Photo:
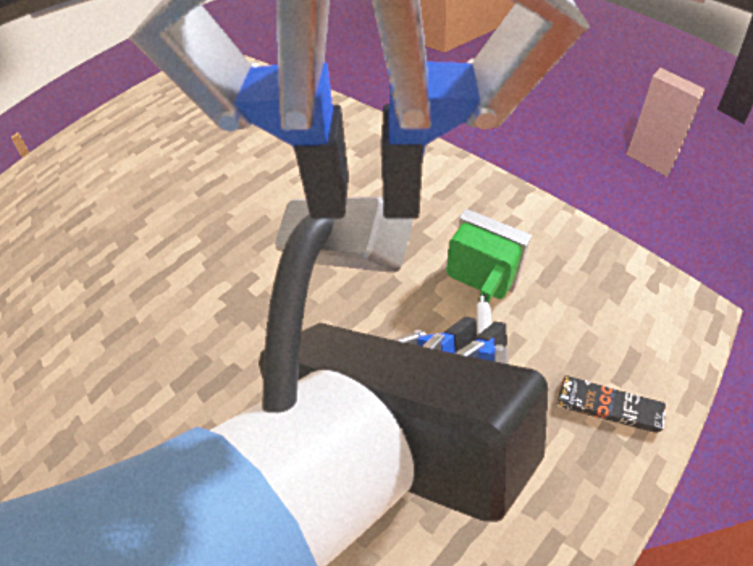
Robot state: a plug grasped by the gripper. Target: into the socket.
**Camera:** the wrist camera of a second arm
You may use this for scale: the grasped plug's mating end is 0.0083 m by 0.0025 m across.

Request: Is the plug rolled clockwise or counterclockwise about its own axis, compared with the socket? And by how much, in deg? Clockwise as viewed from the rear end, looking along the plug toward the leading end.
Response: Can't tell exactly from this view: probably between 1 deg clockwise and 56 deg counterclockwise. A closer look or another angle would help.
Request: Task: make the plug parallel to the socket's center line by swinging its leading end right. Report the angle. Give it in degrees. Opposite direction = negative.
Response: 25
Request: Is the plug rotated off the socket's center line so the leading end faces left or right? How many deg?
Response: 25 deg left
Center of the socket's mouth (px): [484, 297]
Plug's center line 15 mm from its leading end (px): [483, 316]
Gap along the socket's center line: 1.1 mm
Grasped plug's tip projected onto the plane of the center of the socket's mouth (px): [484, 297]
